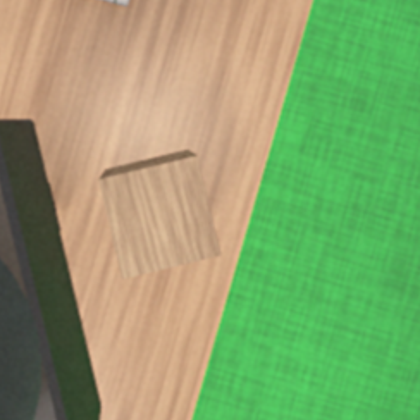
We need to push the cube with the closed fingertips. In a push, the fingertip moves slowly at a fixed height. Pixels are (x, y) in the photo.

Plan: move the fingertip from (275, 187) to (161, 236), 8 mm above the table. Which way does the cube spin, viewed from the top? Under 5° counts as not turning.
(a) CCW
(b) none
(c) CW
c

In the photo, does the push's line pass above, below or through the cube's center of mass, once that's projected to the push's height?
Below it
